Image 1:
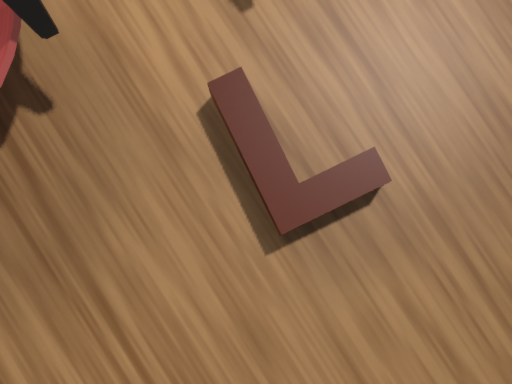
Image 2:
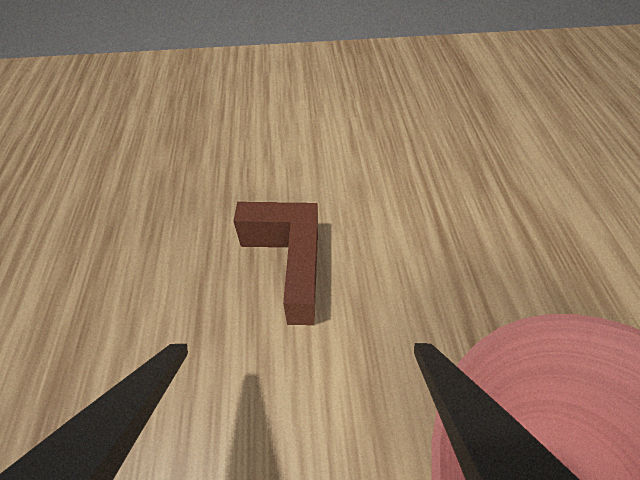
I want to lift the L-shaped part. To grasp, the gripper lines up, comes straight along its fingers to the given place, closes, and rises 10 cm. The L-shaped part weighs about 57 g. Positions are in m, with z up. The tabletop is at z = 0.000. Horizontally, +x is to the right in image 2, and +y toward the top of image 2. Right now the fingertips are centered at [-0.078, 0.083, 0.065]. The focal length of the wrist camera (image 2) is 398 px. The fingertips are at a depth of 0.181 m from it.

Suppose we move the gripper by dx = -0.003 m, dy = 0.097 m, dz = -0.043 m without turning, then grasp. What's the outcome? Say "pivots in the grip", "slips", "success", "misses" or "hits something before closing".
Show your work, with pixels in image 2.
Open fingertips: [228, 234] and [378, 234]
Their height above the table: 0.022 m
Way in: clear.
The fingers overlap it by 0.016 m from their tips.
Width at the pads: 0.017 m
Once gripped, the pads press on it head-on.
Weight: about 57 g
Center of mass: [290, 248]
The pads can hold that.
Answer: success
